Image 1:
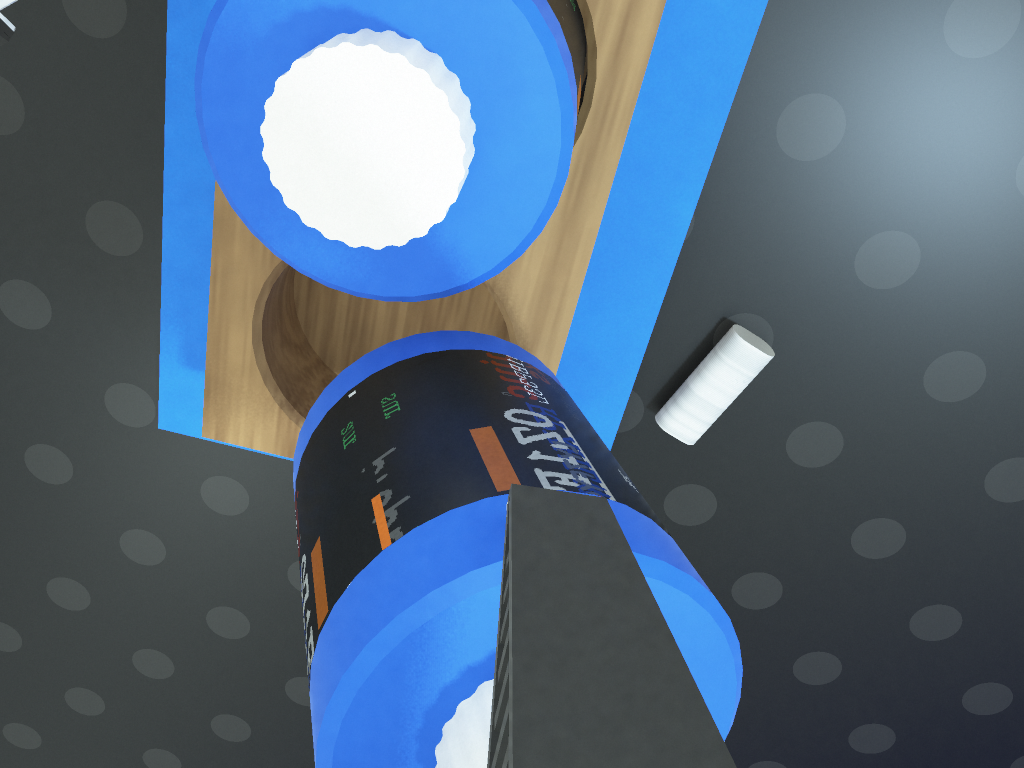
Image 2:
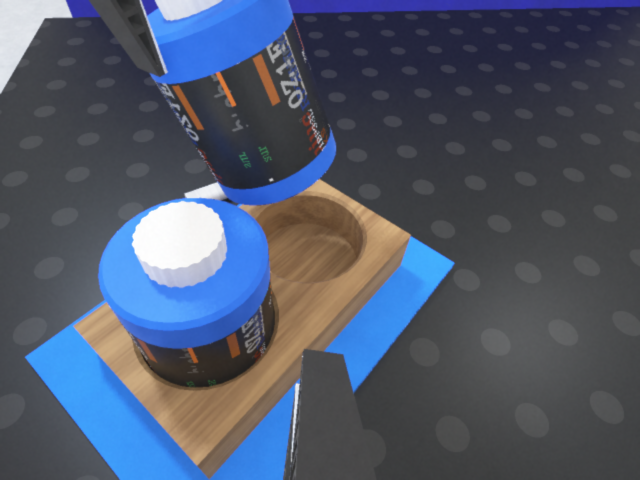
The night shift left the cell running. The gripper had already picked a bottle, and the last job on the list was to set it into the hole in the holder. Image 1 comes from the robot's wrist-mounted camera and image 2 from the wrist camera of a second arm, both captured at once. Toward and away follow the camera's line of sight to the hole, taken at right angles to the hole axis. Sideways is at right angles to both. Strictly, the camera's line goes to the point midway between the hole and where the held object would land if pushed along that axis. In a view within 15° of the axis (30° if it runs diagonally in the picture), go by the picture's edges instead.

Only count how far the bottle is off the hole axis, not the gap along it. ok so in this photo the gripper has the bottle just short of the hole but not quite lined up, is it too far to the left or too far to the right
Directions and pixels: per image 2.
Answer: too far to the left
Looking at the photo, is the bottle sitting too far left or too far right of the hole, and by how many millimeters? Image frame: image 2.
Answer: Too far left, 15.8 mm
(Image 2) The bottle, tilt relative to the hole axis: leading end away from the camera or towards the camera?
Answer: towards
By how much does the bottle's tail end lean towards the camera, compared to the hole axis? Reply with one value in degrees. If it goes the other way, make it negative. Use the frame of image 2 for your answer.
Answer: -5.7
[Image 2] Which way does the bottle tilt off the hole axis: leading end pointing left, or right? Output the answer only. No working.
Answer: right
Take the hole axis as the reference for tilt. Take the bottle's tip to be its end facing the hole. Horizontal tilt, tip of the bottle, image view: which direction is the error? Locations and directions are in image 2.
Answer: Right
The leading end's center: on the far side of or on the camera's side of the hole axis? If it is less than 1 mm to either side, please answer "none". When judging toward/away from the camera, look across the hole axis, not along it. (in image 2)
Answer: far side
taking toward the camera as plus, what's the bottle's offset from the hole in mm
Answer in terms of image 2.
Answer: -14.7 mm
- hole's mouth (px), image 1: (384,355)
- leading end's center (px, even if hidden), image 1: (440,460)
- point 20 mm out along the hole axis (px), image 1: (366,395)
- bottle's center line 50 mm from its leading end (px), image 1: (491,599)
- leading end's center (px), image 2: (278,165)
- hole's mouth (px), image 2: (307,232)
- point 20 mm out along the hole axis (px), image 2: (308,209)
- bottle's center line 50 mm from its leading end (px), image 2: (238,78)
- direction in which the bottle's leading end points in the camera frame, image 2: [0.30, 0.66, 0.68]
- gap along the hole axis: 38.2 mm
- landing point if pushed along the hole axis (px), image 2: (280,214)
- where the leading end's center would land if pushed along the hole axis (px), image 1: (464,376)
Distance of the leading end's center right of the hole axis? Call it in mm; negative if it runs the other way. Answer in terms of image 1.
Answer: 21.4
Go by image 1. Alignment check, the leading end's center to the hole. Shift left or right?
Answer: left
